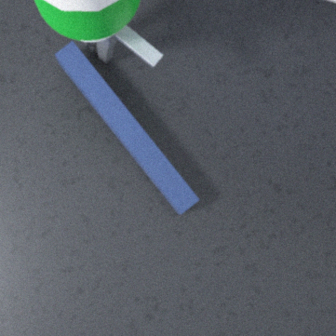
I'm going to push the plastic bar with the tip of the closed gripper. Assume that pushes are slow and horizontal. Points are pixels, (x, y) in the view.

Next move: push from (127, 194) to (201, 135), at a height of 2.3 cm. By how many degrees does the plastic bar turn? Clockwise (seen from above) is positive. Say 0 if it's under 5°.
-36
